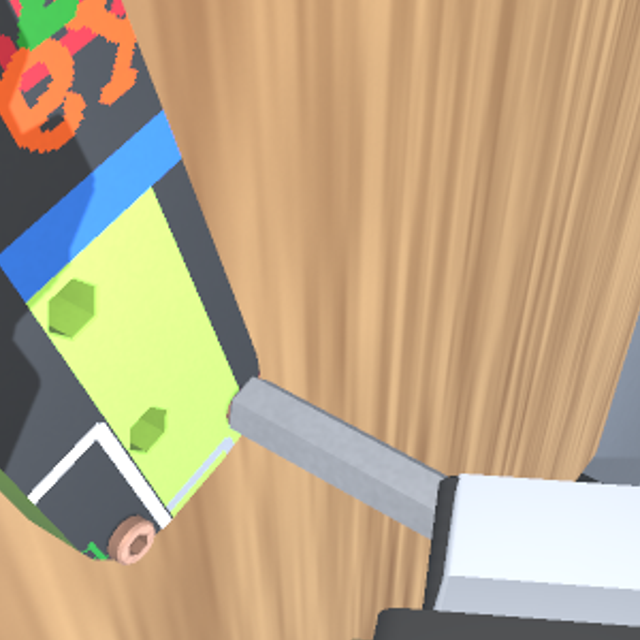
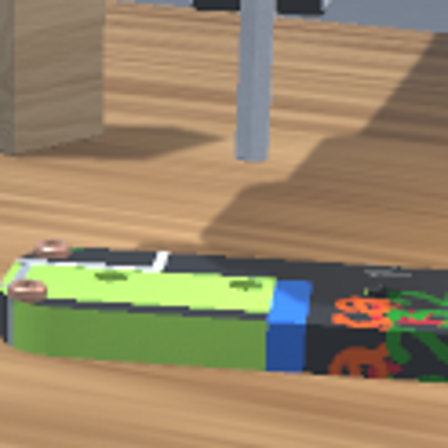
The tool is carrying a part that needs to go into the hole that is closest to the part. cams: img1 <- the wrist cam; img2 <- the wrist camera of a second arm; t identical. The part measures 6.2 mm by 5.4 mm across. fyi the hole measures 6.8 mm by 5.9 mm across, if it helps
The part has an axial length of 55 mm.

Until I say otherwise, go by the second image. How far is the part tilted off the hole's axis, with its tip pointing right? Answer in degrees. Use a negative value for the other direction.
0
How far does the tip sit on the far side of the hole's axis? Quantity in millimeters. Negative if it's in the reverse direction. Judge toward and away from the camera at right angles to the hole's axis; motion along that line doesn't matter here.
0
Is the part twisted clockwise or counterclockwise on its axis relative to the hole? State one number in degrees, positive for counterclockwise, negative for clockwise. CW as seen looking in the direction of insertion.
0
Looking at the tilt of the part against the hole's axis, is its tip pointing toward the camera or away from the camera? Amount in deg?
0 deg
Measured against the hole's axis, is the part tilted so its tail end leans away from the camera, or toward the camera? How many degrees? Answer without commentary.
0 deg
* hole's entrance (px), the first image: (74, 309)
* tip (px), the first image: (246, 402)
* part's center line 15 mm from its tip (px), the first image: (375, 472)
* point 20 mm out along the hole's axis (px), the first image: (227, 393)
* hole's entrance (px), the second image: (246, 284)
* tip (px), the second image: (251, 158)
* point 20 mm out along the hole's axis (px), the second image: (251, 171)
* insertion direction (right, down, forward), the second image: [-0.03, 0.94, 0.34]
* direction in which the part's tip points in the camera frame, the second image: [-0.03, 0.94, 0.34]
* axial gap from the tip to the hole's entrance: 22 mm
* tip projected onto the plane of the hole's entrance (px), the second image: (246, 284)
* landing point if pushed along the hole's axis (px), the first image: (74, 309)
